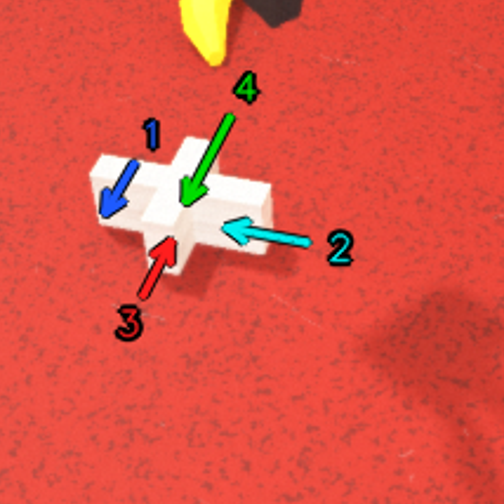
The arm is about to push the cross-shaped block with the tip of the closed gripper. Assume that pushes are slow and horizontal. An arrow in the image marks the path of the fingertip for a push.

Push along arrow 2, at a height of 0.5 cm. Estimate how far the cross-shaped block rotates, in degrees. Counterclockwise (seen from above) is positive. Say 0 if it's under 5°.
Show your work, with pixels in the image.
The push goes from [307, 242] to [227, 227].
In the image, it goes mostly left.
The center of mass is at [183, 204]. Projected to the push's height, it's at [185, 221].
The push's line passes through the center of mass.
Pushing left, through the center of mass, slides it with almost no turn.
Answer: 0
